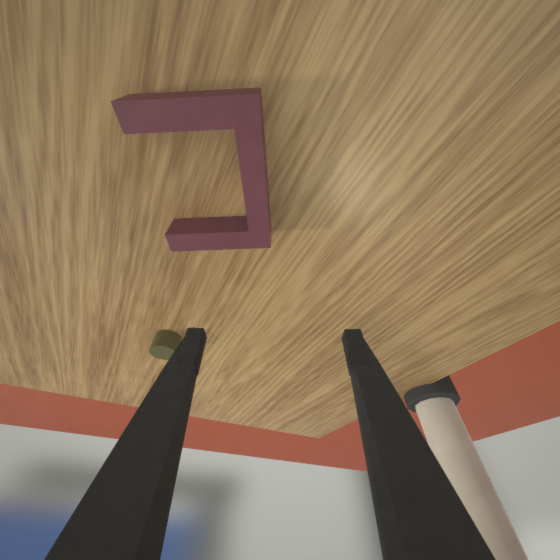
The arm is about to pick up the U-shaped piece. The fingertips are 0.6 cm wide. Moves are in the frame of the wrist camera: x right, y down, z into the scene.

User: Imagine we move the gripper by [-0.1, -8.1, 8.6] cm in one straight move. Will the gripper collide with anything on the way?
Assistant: No

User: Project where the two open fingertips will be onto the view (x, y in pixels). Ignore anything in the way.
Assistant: [235, 209] and [315, 210]
